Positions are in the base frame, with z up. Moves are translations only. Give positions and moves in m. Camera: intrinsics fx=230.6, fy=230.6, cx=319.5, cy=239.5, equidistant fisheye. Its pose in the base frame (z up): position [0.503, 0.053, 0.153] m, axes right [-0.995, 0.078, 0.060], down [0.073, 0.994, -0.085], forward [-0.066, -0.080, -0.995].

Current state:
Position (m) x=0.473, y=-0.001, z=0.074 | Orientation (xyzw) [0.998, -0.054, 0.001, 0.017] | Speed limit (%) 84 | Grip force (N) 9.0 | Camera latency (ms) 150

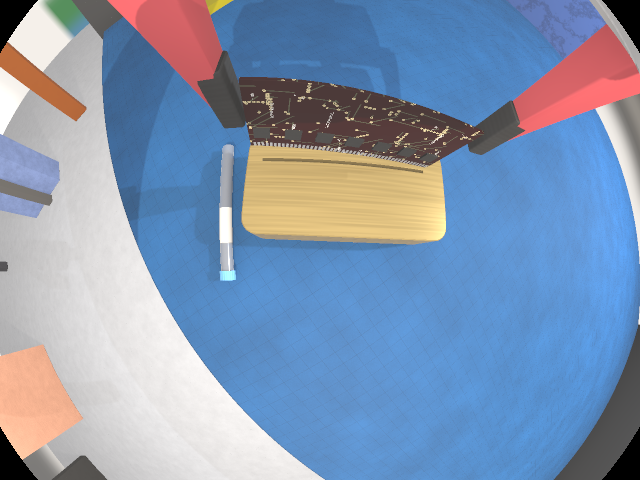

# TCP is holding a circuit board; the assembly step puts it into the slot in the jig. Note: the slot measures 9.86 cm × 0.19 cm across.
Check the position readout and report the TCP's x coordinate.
0.473 m
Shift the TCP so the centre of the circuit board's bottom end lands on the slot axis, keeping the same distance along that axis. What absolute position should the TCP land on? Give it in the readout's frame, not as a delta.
x=0.470, y=-0.002, z=0.074
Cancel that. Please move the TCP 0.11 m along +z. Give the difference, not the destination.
x=0.000, y=0.000, z=0.110
